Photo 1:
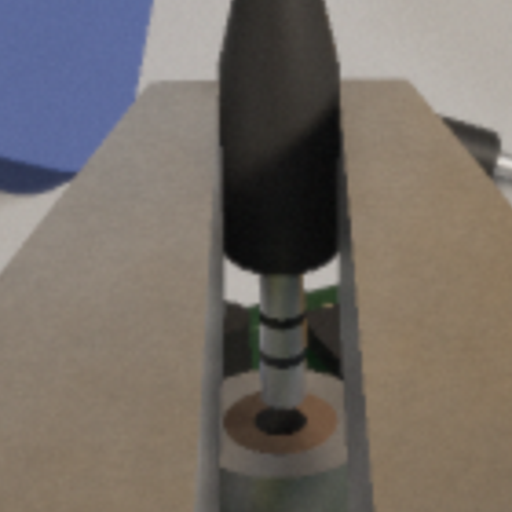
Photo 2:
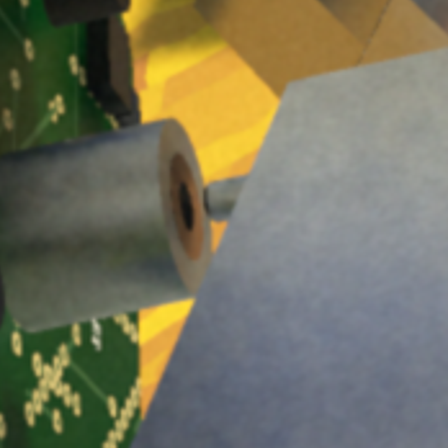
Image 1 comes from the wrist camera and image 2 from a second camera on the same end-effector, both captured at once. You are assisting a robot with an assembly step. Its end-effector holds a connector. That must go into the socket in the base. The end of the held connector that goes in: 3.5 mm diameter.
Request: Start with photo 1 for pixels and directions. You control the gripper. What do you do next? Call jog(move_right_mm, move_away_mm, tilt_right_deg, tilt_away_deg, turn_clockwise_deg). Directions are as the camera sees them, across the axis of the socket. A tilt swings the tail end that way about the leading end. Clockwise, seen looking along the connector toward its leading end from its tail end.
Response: jog(-0.2, -0.1, 0, 0, 0)
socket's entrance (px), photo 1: [280, 421]
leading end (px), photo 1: [283, 401]
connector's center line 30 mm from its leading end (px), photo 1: [278, 55]
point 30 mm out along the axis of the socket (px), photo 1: [275, 78]
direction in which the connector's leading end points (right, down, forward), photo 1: [0.01, 0.88, 0.47]
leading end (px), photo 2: [207, 203]
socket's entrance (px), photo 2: [186, 206]
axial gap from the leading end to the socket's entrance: 1.8 mm
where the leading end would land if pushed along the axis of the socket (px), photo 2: [187, 207]
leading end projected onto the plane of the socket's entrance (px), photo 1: [283, 420]
